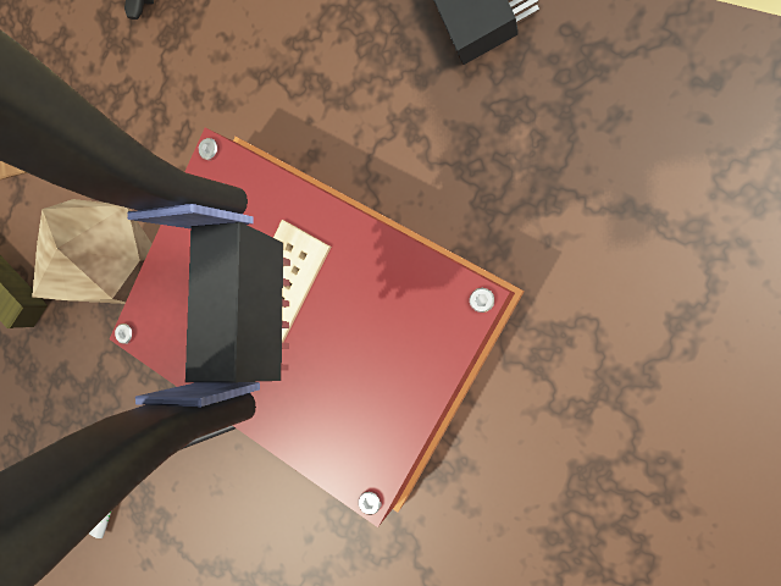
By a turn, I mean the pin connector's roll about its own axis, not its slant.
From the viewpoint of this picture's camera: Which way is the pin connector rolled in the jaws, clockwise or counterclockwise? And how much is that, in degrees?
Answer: counterclockwise, 0.3 deg
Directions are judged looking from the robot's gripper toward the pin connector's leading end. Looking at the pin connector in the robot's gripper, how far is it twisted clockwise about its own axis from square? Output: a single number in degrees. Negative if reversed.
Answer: -0.3
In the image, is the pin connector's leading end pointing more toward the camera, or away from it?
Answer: away
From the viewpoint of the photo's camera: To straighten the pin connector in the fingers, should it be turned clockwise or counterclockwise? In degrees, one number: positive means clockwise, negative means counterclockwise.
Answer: 0.3
